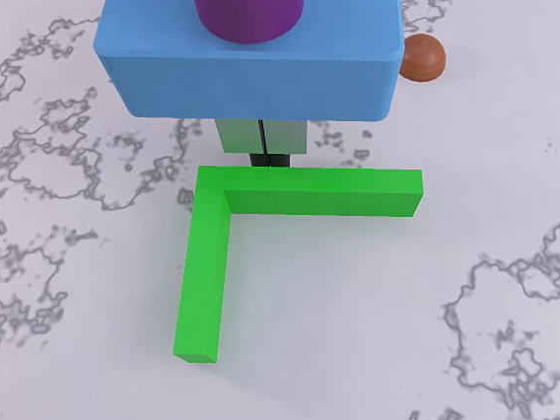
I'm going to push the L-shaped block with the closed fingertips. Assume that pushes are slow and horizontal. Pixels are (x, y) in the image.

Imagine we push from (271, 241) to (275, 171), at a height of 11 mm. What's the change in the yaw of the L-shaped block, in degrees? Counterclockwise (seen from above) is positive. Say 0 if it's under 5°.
0
